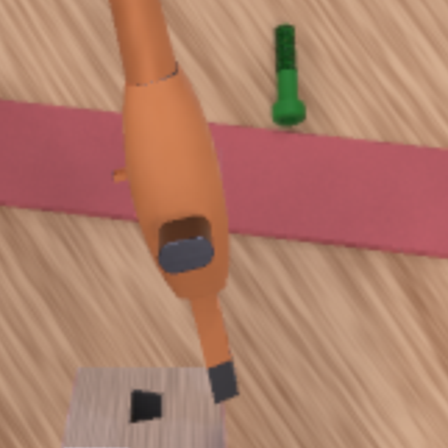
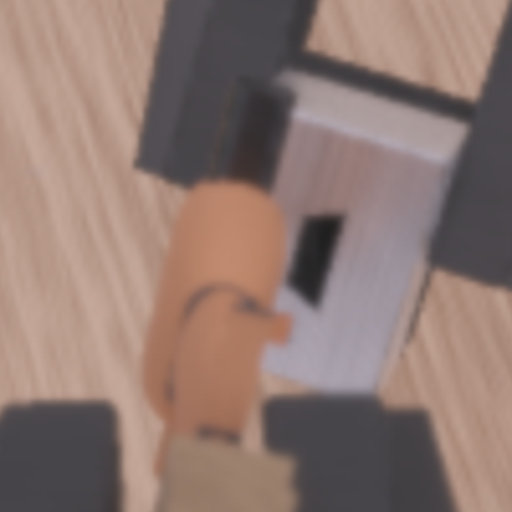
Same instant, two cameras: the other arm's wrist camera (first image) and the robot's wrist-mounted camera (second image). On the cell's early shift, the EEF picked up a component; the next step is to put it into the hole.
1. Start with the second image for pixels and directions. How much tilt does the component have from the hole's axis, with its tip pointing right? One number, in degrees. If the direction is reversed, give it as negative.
-13
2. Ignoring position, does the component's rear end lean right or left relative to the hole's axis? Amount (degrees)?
13 degrees right
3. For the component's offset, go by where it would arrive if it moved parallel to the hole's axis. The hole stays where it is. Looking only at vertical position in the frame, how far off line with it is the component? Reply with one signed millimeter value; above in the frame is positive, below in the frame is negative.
+4.2 mm
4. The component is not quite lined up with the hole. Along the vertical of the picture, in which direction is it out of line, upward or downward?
Upward
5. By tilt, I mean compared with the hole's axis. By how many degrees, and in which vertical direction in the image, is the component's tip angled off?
4° up
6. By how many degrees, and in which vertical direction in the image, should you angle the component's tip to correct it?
4° down
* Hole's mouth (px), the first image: (146, 405)
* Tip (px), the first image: (226, 387)
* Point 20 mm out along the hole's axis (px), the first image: (144, 221)
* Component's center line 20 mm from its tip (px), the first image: (182, 202)
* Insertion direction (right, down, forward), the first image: [0.00, 0.89, 0.47]
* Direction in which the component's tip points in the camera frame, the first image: [0.23, 0.87, 0.44]
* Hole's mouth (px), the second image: (313, 257)
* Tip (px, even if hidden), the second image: (216, 210)
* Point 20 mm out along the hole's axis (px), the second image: (260, 325)
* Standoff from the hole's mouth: 3.0 mm
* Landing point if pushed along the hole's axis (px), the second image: (225, 202)
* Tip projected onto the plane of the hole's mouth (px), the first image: (225, 414)
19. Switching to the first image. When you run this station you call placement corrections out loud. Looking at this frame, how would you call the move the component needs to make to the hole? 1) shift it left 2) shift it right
1
